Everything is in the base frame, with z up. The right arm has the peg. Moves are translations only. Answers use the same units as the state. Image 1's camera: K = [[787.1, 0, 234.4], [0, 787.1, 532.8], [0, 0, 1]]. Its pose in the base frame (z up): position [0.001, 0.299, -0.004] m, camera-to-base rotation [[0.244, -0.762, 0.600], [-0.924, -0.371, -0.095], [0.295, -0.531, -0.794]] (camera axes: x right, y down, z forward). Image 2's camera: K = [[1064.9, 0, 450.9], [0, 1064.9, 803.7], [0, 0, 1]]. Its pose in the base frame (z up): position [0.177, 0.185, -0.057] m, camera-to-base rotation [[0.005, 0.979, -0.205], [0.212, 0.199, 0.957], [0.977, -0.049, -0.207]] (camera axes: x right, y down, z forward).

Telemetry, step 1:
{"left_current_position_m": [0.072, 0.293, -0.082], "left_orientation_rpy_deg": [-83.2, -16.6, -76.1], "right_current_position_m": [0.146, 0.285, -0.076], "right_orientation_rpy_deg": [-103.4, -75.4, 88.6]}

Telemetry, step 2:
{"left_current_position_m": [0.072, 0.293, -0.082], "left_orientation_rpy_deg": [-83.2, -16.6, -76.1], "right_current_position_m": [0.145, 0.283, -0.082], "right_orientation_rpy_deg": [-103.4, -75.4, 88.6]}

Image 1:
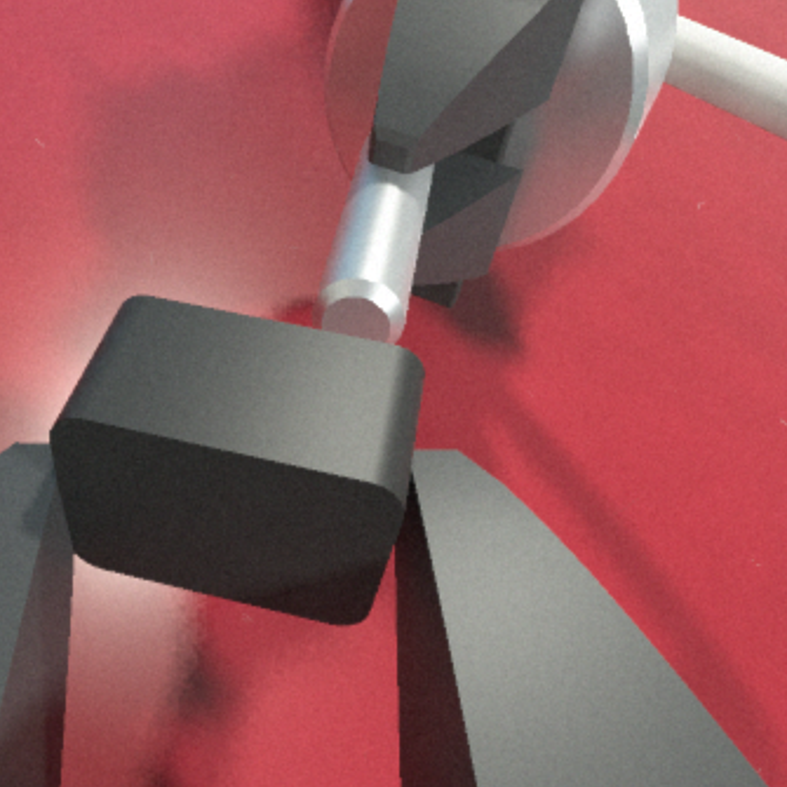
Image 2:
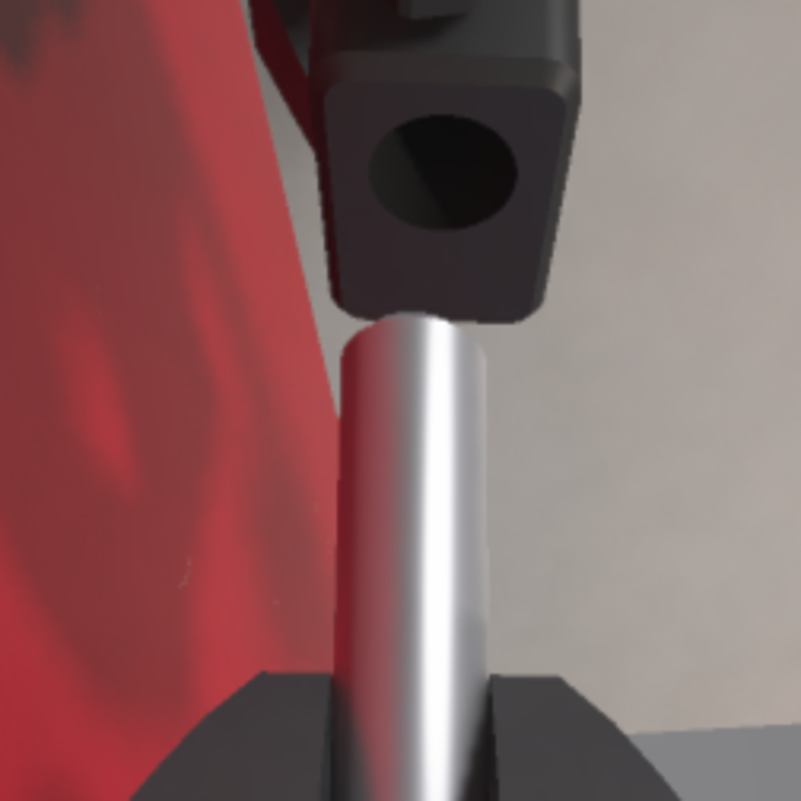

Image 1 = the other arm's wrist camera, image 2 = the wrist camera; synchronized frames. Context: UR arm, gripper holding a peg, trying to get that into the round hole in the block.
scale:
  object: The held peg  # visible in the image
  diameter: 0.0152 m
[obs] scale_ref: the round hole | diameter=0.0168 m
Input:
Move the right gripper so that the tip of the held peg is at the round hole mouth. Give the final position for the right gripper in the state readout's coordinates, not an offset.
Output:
[0.121, 0.287, -0.080]
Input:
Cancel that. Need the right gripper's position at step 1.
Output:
[0.146, 0.285, -0.076]
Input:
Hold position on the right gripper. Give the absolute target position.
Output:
[0.145, 0.283, -0.082]
